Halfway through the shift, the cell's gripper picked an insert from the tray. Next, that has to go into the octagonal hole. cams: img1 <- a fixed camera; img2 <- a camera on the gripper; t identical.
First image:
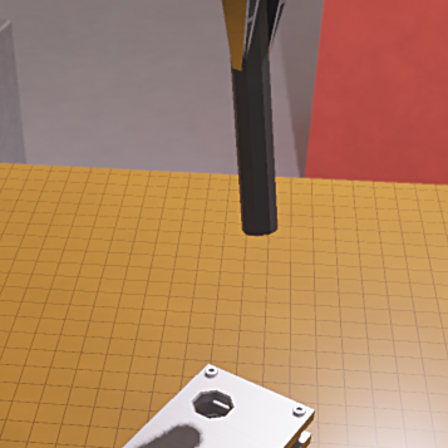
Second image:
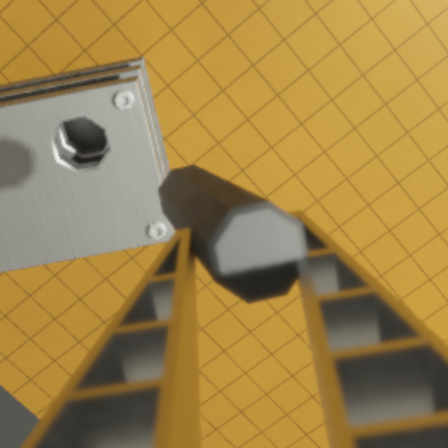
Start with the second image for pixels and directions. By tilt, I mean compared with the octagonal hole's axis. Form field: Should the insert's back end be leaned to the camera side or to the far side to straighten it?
The back end should be leaned 18° to the far side.
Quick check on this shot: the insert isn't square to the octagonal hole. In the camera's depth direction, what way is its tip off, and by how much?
Away from the camera, 18°
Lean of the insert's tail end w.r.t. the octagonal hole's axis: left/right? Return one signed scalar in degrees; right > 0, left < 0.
3
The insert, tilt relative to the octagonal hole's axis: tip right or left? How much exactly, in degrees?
3 degrees left
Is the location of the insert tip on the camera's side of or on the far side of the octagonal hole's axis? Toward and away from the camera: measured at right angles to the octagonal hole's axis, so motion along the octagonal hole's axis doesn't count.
Camera's side
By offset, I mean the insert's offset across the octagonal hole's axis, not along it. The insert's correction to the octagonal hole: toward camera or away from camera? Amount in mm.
Away from camera, 21 mm.
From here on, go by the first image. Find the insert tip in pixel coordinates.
(260, 232)
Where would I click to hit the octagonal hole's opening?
(212, 404)
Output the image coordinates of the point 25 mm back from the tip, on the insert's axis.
(256, 177)
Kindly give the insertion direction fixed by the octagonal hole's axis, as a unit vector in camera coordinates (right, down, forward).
[0.00, 0.76, 0.65]
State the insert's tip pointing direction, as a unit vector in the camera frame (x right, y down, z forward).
[0.10, 0.91, 0.40]
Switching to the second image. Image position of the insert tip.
(188, 195)
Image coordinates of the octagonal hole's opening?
(80, 144)
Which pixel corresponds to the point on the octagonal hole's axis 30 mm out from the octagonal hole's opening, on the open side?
(68, 175)
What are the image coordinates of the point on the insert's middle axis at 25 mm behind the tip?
(199, 204)
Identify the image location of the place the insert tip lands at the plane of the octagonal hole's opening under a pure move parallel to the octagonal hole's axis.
(192, 114)
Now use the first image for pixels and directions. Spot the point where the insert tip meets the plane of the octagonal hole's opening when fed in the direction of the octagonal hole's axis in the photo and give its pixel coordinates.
(250, 357)
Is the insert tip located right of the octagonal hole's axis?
Yes
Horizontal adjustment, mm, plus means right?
-17 mm
